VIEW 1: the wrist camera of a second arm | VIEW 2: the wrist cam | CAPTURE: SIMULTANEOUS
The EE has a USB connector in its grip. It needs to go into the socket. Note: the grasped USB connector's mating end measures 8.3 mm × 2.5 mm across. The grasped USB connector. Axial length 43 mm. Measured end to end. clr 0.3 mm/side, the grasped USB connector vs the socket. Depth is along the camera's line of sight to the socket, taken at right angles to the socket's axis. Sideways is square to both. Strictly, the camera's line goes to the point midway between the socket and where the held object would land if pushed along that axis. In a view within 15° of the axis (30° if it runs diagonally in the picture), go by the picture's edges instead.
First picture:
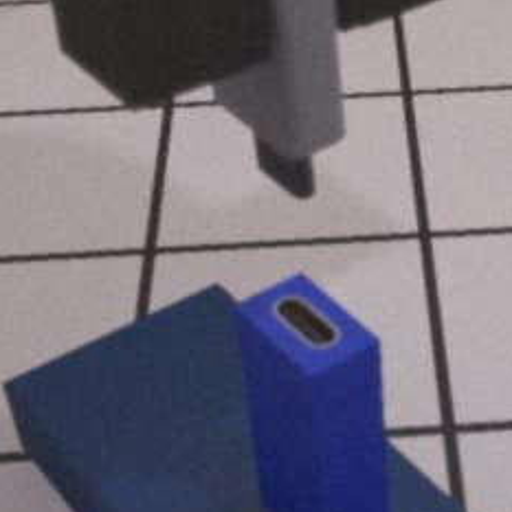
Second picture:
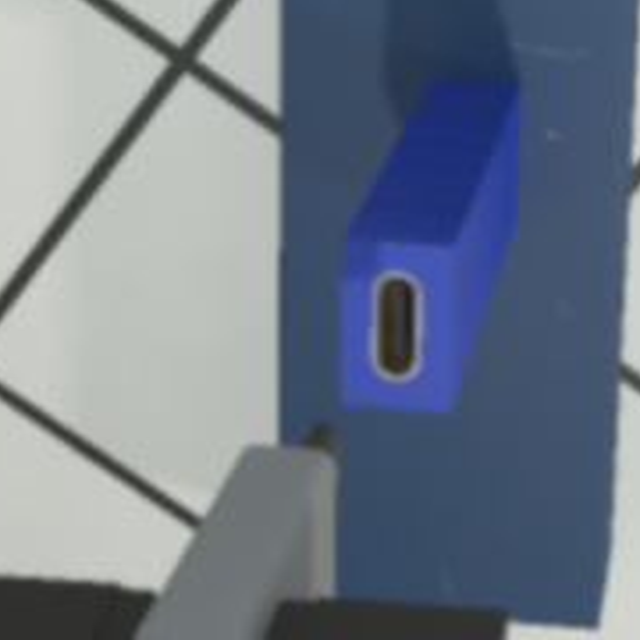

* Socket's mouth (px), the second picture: (396, 326)
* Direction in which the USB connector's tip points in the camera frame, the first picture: [0.04, 0.74, 0.67]
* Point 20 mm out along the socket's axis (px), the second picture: (326, 487)
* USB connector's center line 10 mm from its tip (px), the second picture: (274, 573)
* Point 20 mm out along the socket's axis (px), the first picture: (290, 165)
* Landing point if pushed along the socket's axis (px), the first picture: (301, 324)
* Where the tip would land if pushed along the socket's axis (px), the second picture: (388, 326)
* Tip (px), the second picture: (323, 472)

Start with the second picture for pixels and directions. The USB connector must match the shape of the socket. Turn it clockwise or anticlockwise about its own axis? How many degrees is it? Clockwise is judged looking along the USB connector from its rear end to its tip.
0 degrees
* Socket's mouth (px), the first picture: (305, 321)
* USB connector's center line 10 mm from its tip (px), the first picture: (275, 92)
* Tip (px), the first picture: (286, 180)

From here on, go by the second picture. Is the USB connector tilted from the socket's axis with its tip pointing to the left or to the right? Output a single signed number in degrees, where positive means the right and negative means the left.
1

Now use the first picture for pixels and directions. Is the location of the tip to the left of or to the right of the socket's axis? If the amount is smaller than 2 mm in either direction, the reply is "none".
none

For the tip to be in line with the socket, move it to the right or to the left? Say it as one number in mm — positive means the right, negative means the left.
1
